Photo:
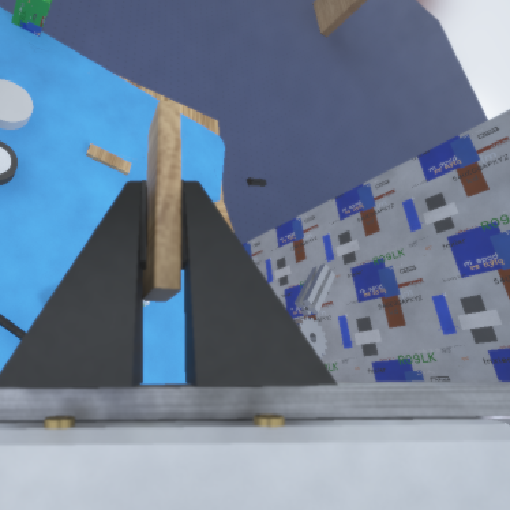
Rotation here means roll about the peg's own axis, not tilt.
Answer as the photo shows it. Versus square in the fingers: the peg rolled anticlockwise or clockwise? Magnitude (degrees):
14° clockwise
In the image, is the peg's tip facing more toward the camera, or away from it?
Away
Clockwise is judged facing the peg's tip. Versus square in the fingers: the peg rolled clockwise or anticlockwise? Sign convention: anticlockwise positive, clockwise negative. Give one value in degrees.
14
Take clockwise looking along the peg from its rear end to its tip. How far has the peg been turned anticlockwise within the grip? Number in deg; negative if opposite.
-14
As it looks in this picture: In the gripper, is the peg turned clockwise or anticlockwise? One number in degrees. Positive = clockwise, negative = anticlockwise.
14
